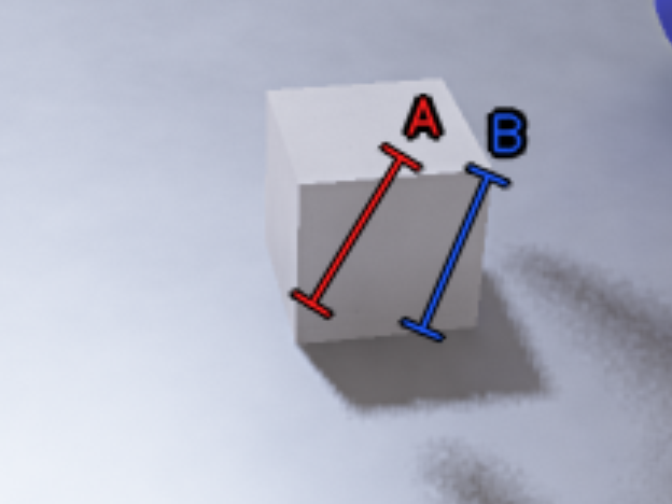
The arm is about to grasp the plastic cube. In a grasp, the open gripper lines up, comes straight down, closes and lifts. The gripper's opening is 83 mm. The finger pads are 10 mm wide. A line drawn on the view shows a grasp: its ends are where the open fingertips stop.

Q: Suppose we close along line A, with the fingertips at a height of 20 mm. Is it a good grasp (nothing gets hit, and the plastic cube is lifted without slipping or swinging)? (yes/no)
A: yes
